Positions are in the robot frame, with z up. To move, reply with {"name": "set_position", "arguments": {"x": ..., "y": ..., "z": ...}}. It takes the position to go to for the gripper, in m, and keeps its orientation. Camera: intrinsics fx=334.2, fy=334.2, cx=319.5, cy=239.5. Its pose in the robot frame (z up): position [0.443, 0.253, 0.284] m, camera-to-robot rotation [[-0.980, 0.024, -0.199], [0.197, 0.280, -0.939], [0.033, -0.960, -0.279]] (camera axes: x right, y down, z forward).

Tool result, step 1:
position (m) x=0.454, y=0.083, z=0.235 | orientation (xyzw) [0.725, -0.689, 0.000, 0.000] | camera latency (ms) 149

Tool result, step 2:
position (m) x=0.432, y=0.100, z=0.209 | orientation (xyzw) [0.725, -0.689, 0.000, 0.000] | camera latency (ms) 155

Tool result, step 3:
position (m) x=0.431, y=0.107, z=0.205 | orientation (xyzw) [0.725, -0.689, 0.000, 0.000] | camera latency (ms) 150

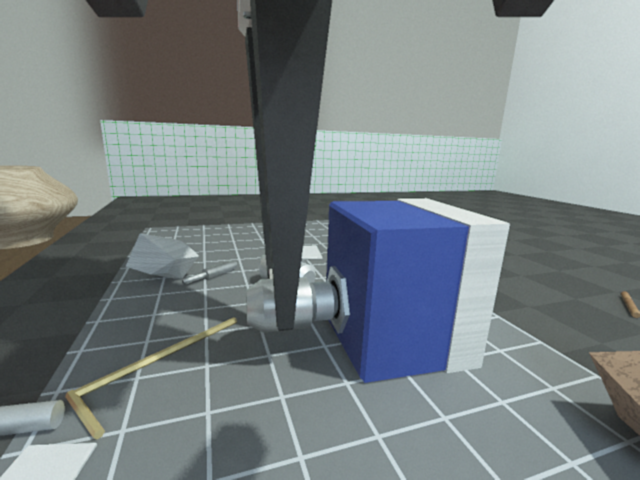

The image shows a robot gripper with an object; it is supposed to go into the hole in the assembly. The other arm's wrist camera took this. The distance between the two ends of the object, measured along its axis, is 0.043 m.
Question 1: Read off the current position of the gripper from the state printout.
x=0.431, y=0.107, z=0.205

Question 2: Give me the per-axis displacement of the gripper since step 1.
x=-0.023, y=0.024, z=-0.030

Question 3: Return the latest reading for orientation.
[0.725, -0.689, 0.000, 0.000]
